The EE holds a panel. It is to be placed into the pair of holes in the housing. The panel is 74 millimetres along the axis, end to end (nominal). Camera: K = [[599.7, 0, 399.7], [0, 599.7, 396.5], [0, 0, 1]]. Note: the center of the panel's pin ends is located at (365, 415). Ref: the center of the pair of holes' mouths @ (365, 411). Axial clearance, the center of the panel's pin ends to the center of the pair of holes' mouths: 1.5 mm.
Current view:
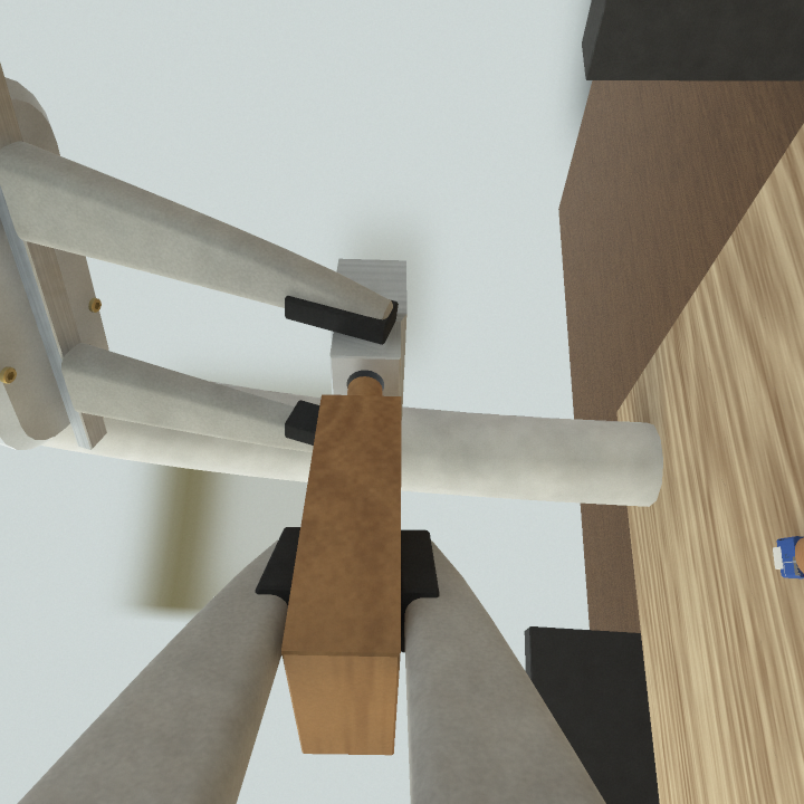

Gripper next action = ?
It's lined up and straight, so push it straight in.
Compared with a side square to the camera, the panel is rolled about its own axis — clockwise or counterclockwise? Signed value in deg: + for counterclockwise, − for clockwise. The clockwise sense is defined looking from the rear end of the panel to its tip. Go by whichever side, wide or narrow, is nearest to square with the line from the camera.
3
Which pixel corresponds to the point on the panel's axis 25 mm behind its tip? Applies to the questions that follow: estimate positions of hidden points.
(360, 488)
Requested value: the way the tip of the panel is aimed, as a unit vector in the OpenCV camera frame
[0.00, -0.65, 0.76]
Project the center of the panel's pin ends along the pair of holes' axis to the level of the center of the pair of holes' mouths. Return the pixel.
(365, 411)
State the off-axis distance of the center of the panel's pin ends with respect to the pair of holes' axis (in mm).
0.0
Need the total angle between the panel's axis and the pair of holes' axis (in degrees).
0
